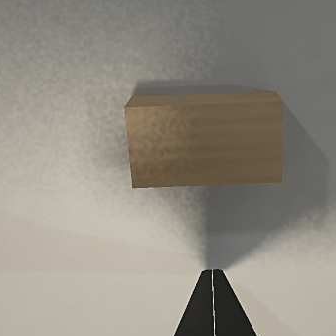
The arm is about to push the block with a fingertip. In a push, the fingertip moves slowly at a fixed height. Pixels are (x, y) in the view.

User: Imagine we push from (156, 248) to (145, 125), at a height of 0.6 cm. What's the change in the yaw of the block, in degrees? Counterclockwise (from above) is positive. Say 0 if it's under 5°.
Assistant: -38

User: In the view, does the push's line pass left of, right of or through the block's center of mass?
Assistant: Left of it

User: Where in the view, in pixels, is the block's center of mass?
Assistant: (205, 139)
